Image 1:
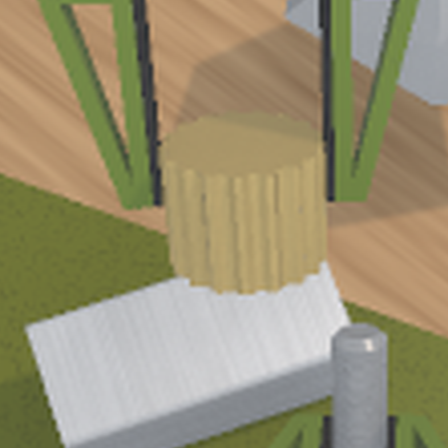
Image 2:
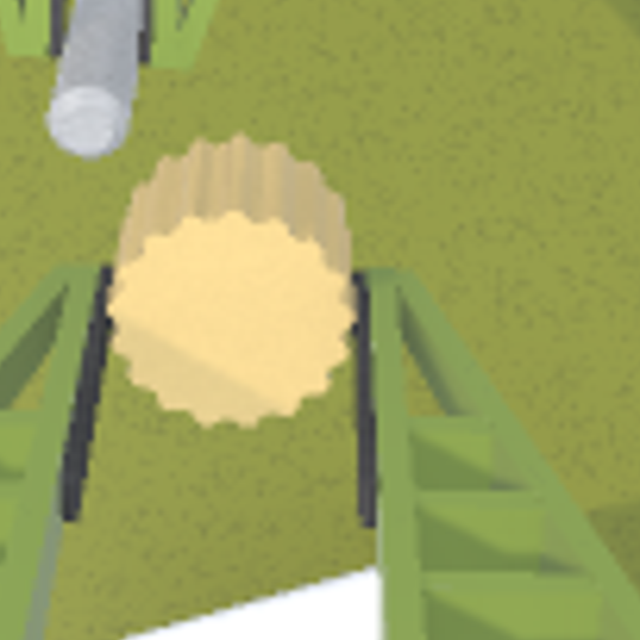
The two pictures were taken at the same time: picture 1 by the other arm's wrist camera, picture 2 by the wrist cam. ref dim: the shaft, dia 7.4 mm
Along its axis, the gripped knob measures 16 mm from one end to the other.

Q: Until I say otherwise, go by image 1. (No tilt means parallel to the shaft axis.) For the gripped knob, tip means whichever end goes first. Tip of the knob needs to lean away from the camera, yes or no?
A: No
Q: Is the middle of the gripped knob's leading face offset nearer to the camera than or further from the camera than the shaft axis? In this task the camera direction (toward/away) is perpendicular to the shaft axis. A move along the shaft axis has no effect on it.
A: further
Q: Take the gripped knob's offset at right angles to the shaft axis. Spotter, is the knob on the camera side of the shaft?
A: No
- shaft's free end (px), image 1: x=359, y=331
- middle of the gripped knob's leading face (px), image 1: x=249, y=256
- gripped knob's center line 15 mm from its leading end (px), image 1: x=242, y=149
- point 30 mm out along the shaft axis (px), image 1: x=357, y=103
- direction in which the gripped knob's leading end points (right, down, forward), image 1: [0.00, 0.82, 0.57]
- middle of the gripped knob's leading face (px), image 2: x=236, y=239
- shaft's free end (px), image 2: x=86, y=129
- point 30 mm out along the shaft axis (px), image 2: x=48, y=310
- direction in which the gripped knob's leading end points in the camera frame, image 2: [0.02, -0.46, 0.89]
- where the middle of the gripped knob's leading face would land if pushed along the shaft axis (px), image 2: x=240, y=193
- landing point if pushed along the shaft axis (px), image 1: x=252, y=313
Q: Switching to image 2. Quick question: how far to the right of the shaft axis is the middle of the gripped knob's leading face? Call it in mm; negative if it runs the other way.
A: 14.7
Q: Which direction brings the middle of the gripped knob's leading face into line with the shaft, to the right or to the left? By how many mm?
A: left, 14.7 mm
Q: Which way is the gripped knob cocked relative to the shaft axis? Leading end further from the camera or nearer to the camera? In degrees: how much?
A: further, 6°
